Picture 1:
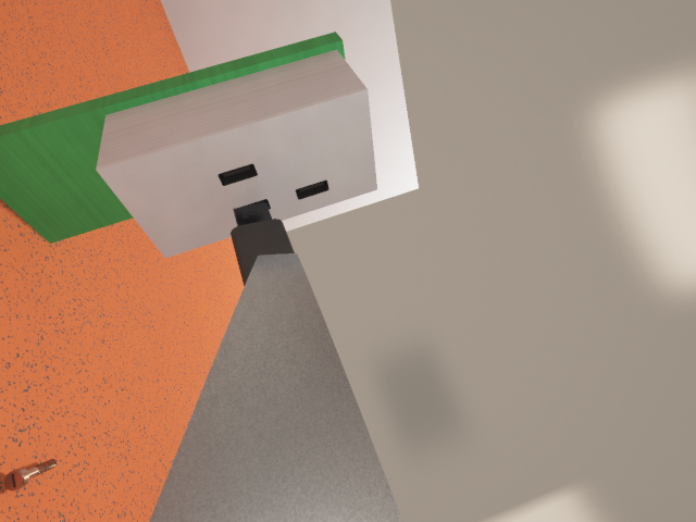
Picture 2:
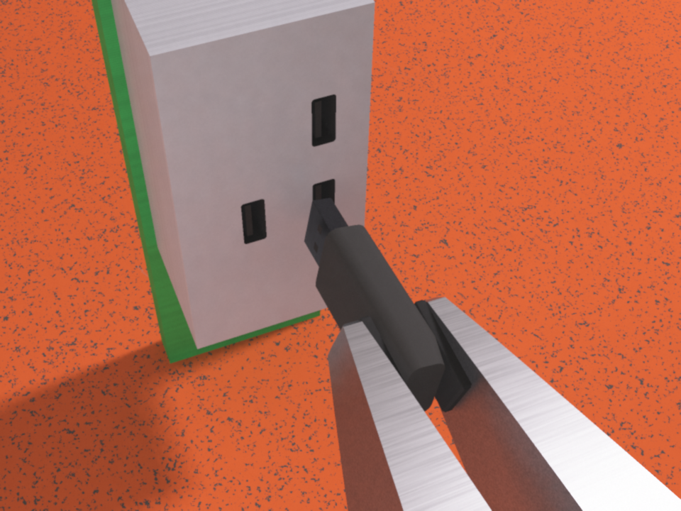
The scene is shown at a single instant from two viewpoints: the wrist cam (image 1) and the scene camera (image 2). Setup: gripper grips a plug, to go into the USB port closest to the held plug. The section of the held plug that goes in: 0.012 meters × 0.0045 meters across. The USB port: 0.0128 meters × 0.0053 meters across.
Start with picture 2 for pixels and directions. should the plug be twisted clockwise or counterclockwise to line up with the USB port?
counterclockwise
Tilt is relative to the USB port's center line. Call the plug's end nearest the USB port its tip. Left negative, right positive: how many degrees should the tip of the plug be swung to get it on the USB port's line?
2°
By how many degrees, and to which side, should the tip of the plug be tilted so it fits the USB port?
2° to the right
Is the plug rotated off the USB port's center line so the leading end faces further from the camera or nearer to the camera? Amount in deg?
2 degrees further
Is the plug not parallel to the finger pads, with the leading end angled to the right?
Yes
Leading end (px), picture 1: [250, 209]
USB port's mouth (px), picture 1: [253, 208]
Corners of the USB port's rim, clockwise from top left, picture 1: [234, 209], [267, 198], [271, 208], [239, 219]
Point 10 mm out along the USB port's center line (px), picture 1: [257, 226]
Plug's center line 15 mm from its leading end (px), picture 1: [259, 237]
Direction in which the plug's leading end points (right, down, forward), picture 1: [-0.36, -0.71, 0.61]
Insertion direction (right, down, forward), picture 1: [-0.31, -0.71, 0.63]
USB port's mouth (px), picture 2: [323, 201]
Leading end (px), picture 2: [317, 219]
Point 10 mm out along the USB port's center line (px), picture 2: [341, 233]
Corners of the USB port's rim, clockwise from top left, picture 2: [312, 184], [335, 178], [334, 218], [312, 224]
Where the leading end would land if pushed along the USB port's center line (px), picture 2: [310, 207]
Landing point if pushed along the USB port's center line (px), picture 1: [248, 203]
